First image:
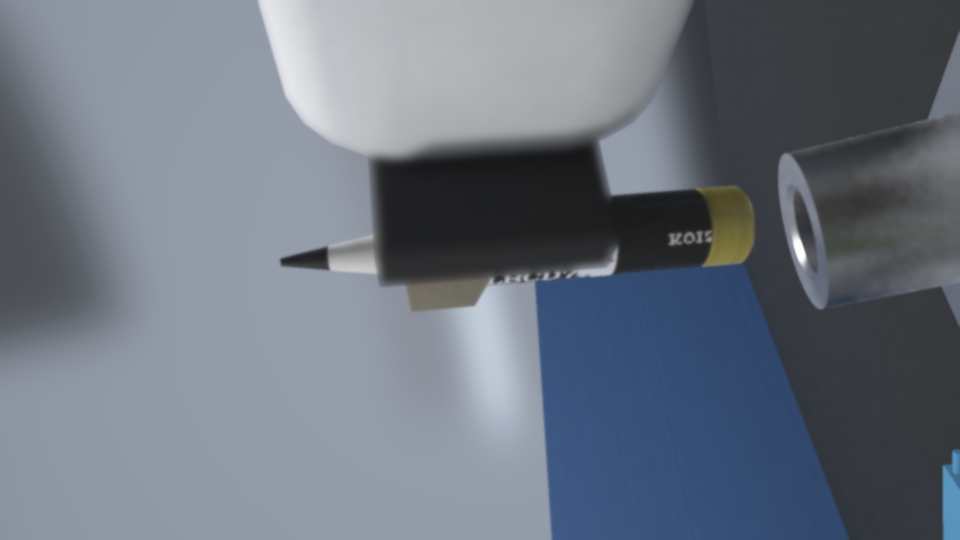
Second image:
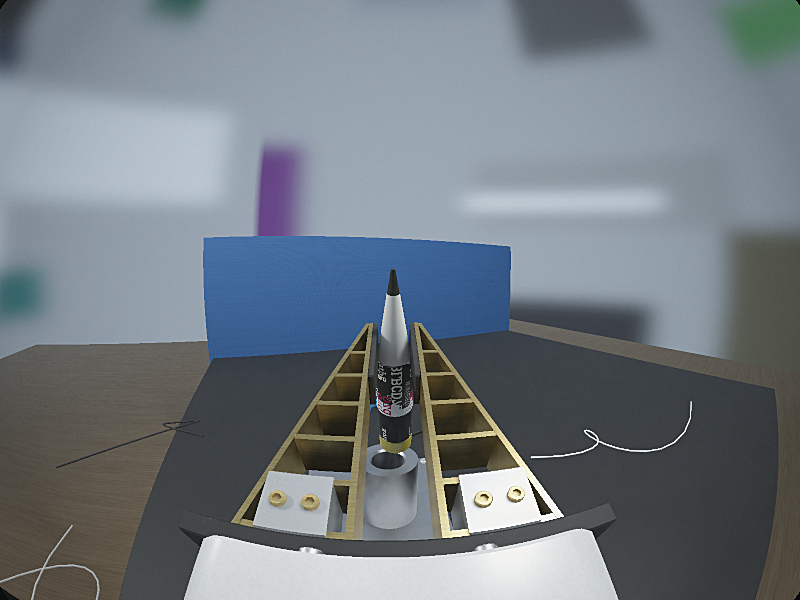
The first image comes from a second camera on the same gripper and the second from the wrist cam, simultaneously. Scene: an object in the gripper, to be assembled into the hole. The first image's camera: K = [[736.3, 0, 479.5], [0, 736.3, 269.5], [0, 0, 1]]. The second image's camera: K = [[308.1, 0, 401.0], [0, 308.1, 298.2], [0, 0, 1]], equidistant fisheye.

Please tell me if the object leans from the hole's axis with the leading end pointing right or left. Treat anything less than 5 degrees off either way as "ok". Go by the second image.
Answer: ok
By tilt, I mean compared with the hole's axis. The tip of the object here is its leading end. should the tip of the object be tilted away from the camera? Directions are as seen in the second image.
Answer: no
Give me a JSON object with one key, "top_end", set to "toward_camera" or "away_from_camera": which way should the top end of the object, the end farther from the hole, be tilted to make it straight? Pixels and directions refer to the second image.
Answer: {"top_end": "away_from_camera"}
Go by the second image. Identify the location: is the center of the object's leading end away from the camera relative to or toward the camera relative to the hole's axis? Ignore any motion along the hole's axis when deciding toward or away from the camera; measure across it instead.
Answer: Toward
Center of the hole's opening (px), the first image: (801, 231)
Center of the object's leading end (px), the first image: (738, 224)
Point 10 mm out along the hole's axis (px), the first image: (756, 241)
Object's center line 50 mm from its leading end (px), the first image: (529, 241)
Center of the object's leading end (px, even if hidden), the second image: (395, 442)
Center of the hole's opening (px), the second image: (387, 458)
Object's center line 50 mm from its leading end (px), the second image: (394, 378)
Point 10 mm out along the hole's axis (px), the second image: (387, 445)
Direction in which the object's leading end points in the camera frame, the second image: [0.00, 0.91, 0.41]
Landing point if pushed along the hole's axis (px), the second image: (395, 459)
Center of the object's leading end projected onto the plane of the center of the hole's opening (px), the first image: (795, 211)
